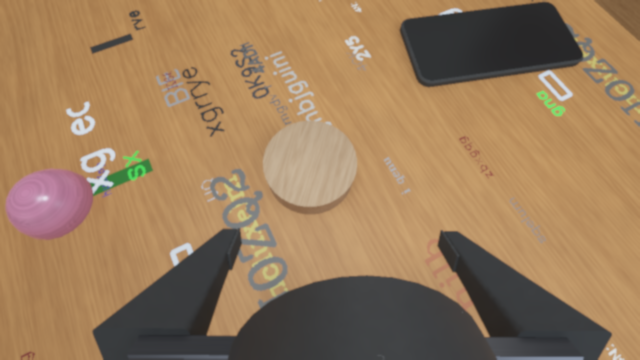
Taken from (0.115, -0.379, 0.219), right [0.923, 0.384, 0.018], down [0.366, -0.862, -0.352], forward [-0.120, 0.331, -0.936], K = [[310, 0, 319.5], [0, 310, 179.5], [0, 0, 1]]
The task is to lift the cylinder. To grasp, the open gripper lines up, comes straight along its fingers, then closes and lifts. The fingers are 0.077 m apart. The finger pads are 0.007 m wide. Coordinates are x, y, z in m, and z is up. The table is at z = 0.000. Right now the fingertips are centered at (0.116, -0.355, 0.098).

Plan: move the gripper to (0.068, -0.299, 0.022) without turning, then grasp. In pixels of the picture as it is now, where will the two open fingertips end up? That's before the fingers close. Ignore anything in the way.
(242, 154) and (352, 156)

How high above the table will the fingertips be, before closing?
0.022 m

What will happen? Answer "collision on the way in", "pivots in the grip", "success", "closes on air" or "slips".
collision on the way in

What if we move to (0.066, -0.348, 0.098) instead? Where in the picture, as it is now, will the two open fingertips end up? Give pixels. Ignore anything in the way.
(141, 172) and (326, 174)

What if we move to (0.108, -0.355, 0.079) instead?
(234, 236) and (405, 238)

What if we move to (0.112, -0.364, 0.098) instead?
(220, 253) and (421, 255)

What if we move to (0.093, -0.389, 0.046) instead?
(193, 297) and (341, 298)
